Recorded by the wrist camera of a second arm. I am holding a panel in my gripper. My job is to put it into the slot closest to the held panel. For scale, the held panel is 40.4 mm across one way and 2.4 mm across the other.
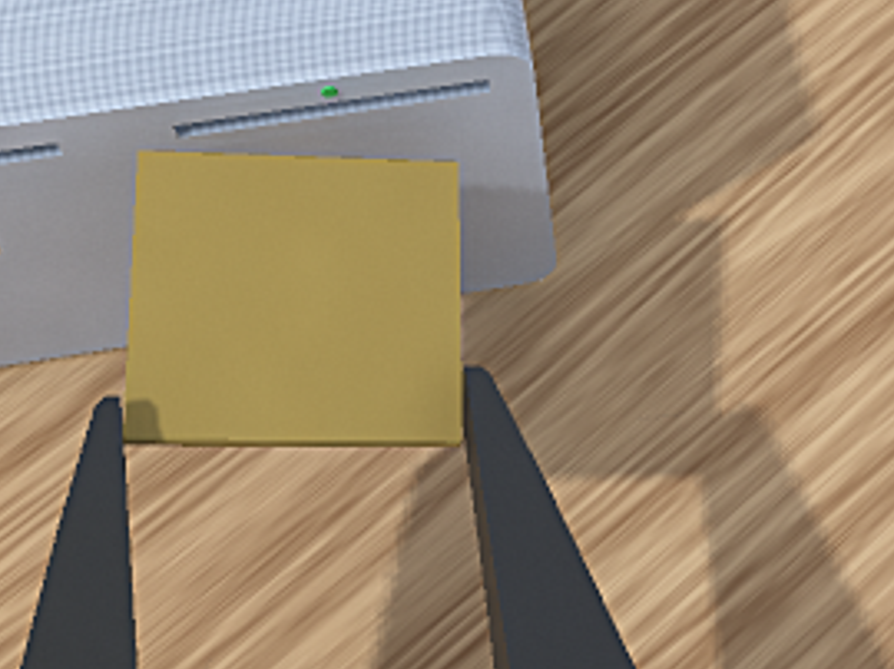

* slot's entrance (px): (334, 108)
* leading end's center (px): (300, 159)
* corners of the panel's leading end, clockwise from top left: (137, 149), (458, 160), (456, 168), (138, 157)
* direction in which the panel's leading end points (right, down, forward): [-0.06, -0.92, 0.39]
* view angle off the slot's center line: 56°
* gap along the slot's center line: 7.0 mm
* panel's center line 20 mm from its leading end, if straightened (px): (314, 293)
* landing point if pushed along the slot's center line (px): (296, 114)
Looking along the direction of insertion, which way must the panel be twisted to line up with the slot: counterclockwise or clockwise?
counterclockwise
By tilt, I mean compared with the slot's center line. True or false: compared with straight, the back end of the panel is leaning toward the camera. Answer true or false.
false
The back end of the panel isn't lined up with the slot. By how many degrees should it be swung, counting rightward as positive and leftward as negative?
+6°
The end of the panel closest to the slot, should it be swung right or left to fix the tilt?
It should be swung left.
